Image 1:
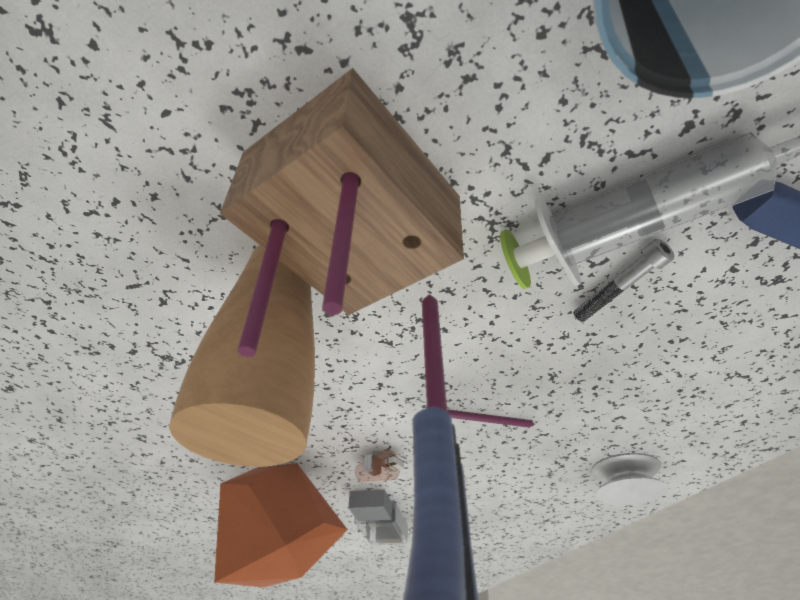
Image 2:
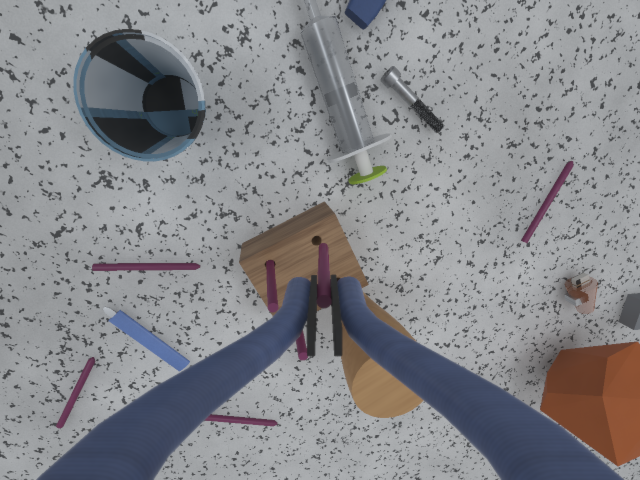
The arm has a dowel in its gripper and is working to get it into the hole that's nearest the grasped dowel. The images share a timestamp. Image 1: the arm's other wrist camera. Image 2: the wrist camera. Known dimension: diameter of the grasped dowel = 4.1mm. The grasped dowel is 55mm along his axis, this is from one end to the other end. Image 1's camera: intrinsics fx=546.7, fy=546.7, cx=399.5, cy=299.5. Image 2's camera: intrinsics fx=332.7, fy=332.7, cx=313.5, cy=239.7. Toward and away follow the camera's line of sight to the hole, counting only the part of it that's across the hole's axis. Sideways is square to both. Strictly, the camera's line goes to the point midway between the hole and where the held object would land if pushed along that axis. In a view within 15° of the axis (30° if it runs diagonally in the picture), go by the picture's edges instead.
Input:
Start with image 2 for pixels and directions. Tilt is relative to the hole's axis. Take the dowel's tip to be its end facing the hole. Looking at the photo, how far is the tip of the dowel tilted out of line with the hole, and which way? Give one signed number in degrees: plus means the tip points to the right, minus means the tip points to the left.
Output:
7.3°

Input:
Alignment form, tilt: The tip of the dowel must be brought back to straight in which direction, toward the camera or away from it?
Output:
The tip must be brought back 7.7° toward the camera.

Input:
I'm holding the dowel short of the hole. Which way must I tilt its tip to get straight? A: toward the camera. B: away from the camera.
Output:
A

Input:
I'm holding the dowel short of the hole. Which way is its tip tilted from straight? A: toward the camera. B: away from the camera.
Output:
B

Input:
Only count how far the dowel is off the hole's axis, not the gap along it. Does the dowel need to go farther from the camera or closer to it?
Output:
Farther from the camera, by 5 mm.
